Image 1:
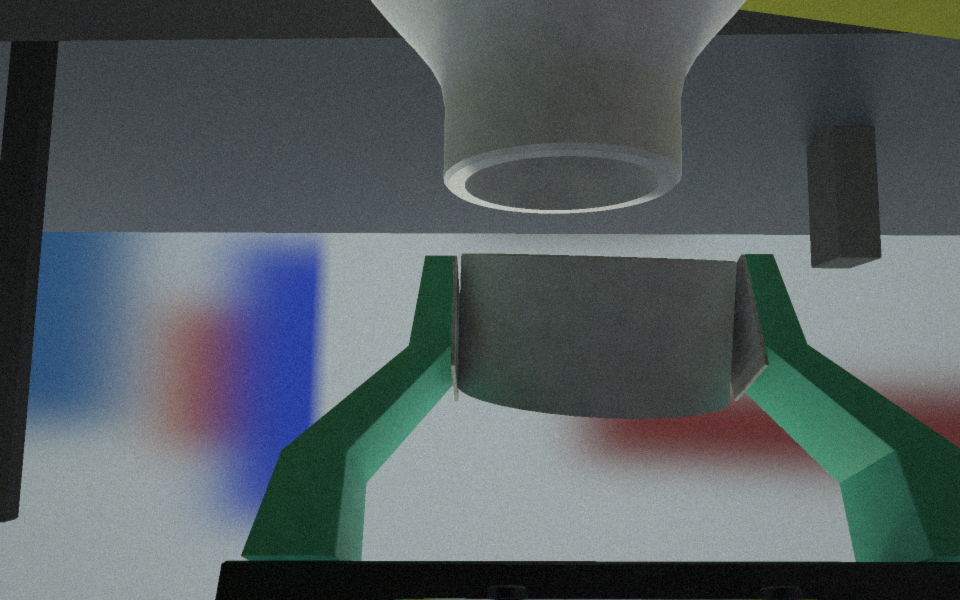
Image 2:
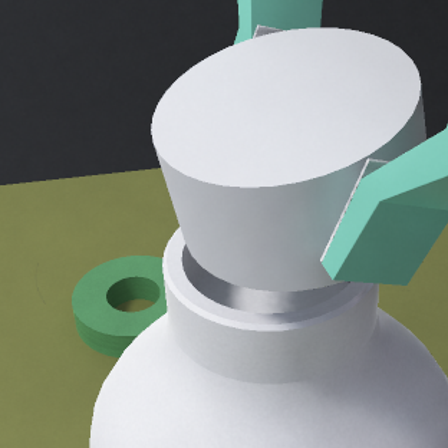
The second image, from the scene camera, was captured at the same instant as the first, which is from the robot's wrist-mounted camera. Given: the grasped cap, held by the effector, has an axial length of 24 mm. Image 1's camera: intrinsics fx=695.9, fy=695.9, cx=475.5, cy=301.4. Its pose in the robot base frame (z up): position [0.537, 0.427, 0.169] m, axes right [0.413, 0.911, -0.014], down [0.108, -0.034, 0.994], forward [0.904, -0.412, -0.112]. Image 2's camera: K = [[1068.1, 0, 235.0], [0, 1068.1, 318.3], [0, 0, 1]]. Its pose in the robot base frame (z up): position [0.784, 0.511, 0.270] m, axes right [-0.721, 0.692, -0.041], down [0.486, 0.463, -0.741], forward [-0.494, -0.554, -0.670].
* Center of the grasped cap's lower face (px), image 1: (594, 257)
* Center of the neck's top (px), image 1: (560, 186)
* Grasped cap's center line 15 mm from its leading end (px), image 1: (591, 339)
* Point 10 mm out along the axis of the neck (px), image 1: (560, 237)
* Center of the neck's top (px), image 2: (270, 253)
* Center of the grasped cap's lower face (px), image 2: (304, 205)
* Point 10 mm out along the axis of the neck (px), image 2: (270, 215)
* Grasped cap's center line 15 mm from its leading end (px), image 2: (291, 142)
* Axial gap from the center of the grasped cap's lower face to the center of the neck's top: 15 mm
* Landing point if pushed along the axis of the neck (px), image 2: (304, 263)
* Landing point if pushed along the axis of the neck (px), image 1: (594, 179)
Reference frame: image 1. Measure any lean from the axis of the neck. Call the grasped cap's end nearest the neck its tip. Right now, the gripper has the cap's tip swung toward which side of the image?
Right
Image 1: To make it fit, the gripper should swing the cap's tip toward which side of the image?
Left
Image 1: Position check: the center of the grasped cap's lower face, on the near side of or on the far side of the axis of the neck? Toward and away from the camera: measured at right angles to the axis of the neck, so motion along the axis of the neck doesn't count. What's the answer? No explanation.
Near side
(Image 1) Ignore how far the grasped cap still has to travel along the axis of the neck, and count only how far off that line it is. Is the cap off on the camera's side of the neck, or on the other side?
the camera's side
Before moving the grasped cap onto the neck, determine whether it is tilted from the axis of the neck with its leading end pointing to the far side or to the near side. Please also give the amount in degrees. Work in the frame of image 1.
10° to the near side
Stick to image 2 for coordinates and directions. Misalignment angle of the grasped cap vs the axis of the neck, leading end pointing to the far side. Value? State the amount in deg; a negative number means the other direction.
3
